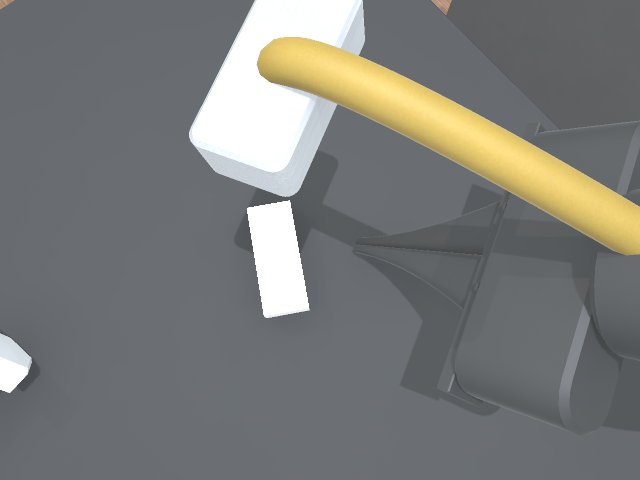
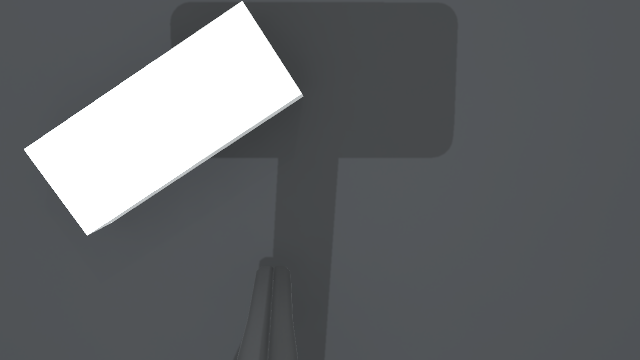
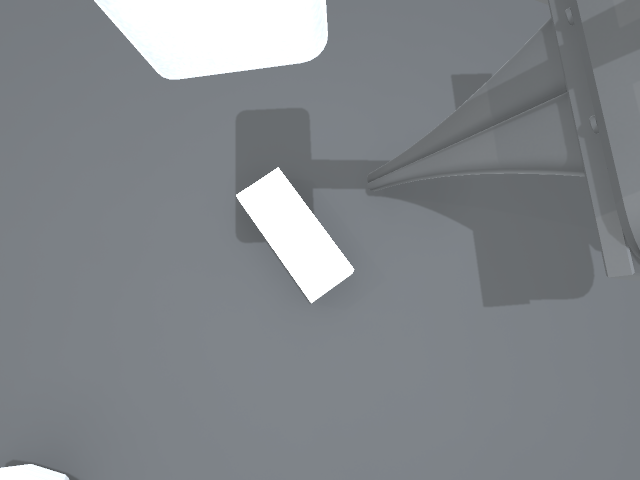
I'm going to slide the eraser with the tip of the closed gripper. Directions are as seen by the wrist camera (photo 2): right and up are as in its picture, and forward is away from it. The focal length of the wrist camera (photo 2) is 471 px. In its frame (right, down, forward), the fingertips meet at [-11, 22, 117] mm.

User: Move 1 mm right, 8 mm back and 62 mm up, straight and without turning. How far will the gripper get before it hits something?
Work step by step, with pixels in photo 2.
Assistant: Path of the gripper's tip: [273, 269] to [276, 8]
Height above the table: 6 mm to 6 mm
After 36 mm, a finger hits the eraser at [262, 120].
Answer: About 36 mm
